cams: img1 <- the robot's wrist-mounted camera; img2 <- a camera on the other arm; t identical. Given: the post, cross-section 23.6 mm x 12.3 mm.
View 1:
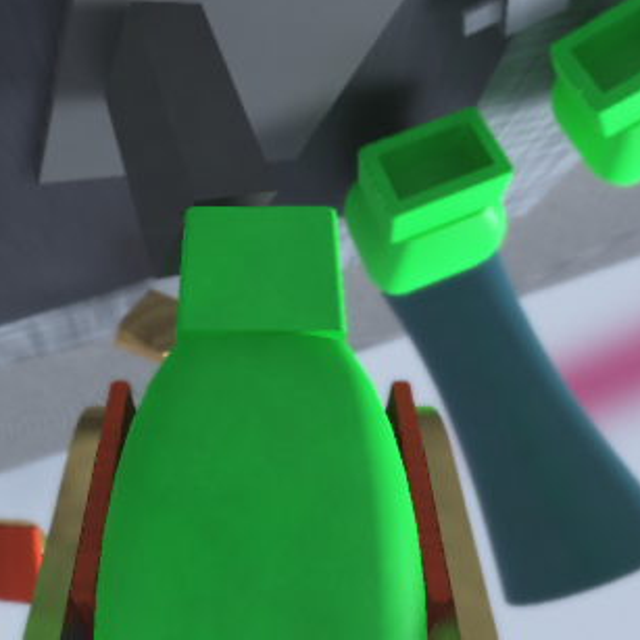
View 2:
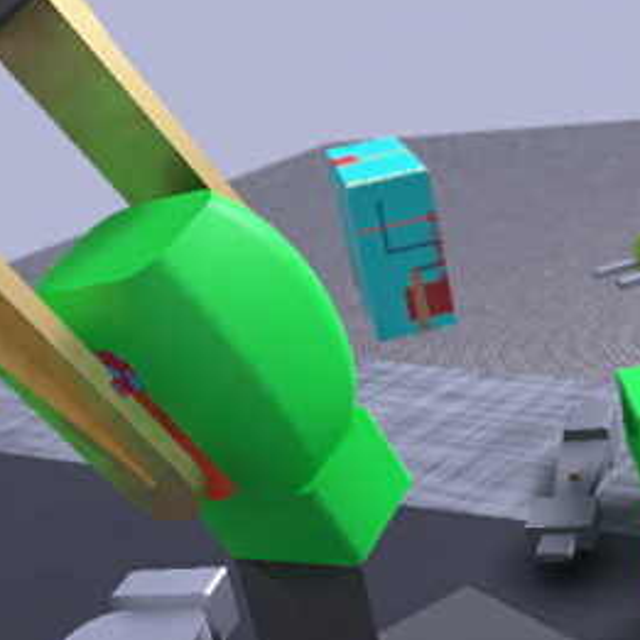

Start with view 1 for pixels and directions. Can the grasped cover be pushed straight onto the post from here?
No. Swing the grasped cover's tail end 18° right and 9° to the far side, pivoting on its leading end. Twist it 20° clockwise, as seen from its tail end. Move the grasped cover 5.5 mm left and 3.2 mm to the near side. Then slide it straight on.
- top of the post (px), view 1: (212, 238)
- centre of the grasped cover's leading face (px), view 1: (260, 262)
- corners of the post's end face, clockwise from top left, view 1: (196, 200), (277, 190), (225, 267), (154, 280)
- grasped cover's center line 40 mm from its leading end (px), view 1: (260, 587)
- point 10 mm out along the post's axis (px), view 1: (233, 300)
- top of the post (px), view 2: (294, 559)
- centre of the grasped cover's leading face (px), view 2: (320, 519)
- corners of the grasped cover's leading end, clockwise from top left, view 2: (284, 478), (415, 479), (362, 567), (229, 558)
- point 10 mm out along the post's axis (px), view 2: (281, 507)
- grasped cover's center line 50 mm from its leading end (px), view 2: (161, 296)
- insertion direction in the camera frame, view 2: [0.21, 0.92, 0.35]
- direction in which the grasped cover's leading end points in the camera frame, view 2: [0.47, 0.73, 0.49]
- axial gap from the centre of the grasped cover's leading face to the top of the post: 4.9 mm
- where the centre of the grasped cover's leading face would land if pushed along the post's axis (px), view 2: (326, 544)
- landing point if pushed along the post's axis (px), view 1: (249, 233)
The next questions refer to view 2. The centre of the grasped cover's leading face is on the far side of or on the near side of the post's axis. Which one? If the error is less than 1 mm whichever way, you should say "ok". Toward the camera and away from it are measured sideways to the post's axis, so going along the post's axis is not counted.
far side
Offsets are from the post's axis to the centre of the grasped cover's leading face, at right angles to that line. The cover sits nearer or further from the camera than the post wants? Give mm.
Further, 2.4 mm.
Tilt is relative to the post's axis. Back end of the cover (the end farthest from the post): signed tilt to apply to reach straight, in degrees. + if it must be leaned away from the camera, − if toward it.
9°
